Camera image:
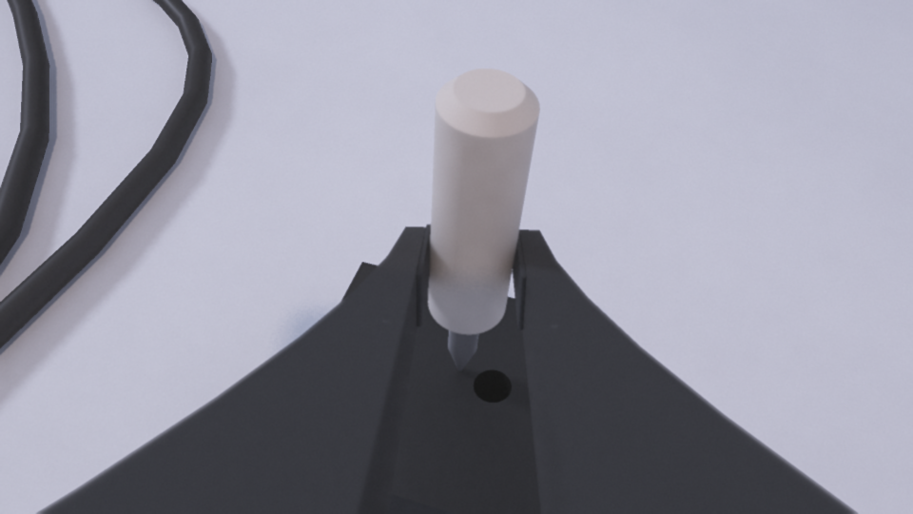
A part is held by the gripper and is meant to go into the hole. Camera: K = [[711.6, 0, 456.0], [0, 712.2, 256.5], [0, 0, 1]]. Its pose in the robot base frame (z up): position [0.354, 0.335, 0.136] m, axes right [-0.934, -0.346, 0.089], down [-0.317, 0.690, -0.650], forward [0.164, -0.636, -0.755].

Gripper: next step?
Swing the part's back end 2.9° left, pivoting on its tip. Shift the part 6.0 mm right and 3.1 mm closer to the camera. Then push it straight in.
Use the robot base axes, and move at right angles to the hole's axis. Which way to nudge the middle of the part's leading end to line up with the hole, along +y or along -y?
+y
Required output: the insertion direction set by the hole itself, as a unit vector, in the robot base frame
[-0.09, 0.00, -1.00]
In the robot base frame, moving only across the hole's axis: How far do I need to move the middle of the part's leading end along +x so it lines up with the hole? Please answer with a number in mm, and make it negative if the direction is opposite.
-6.6
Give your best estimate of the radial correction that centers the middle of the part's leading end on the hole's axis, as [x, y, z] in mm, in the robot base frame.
[-6.6, 1.2, 0.6]
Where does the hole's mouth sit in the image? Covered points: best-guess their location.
(492, 386)
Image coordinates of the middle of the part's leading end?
(460, 369)
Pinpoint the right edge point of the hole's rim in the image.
(511, 387)
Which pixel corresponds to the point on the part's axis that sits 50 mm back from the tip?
(481, 164)
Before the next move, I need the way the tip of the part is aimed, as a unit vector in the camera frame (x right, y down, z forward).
[-0.05, 0.65, 0.76]
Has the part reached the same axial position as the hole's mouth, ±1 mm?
yes
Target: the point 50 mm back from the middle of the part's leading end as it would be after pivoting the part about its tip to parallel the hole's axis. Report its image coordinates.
(462, 157)
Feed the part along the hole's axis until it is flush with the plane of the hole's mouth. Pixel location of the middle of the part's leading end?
(460, 369)
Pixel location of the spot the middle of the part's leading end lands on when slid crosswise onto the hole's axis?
(492, 385)
